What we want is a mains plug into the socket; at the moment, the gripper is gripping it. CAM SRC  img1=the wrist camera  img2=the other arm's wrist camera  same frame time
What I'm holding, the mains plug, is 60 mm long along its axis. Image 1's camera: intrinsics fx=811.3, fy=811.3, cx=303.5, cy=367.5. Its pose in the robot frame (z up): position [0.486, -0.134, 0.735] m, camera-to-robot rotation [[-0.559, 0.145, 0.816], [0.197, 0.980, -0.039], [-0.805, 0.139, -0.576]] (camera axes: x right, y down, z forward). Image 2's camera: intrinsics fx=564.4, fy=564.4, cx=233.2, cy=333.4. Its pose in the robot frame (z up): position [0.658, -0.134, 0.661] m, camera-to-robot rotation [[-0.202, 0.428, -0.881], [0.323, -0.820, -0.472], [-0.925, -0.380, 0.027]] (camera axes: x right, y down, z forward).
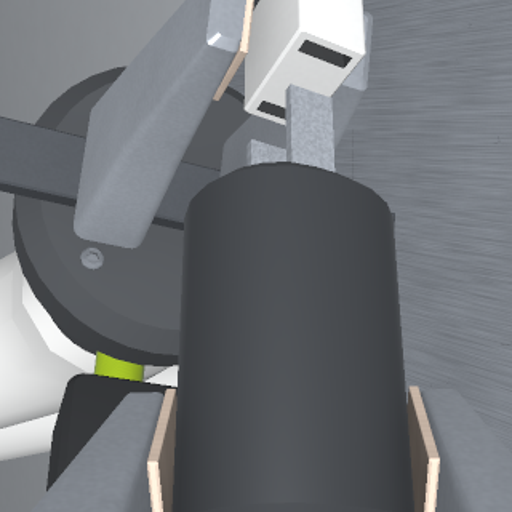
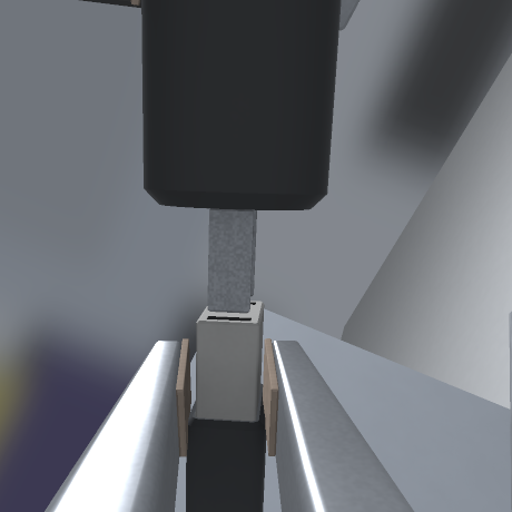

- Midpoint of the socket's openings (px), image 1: (302, 84)
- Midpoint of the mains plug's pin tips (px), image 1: (287, 120)
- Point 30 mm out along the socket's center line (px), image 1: (306, 276)
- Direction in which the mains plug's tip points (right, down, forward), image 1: [-0.02, -0.92, 0.38]
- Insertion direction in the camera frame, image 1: [-0.02, -0.92, 0.39]
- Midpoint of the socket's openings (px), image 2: (233, 310)
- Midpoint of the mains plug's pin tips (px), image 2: (232, 303)
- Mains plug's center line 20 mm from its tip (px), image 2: (236, 174)
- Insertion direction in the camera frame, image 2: [-0.03, 0.97, 0.26]
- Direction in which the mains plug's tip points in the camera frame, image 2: [-0.03, 0.96, 0.26]
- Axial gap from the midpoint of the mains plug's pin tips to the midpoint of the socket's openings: 2.2 mm
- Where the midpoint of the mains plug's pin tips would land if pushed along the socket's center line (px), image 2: (231, 316)
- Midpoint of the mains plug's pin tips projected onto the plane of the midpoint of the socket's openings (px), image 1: (287, 107)
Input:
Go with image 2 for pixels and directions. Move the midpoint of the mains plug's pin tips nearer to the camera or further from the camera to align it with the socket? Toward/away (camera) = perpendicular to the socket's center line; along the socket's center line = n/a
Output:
Further
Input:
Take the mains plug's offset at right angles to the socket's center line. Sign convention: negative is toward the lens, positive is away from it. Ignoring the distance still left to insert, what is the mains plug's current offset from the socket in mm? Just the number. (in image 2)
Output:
-5.0
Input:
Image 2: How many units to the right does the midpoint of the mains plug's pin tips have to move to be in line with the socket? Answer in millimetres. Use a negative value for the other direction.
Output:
0.2
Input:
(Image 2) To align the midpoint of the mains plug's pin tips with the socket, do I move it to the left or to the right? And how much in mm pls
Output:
0.2 mm right
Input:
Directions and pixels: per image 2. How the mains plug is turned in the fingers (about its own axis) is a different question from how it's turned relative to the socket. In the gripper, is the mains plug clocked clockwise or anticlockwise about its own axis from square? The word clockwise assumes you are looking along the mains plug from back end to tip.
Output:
Clockwise
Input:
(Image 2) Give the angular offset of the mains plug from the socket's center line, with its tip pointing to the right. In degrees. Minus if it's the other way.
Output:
0
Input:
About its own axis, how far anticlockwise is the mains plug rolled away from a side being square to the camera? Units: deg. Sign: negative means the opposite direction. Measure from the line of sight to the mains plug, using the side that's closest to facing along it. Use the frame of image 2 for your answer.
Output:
-4
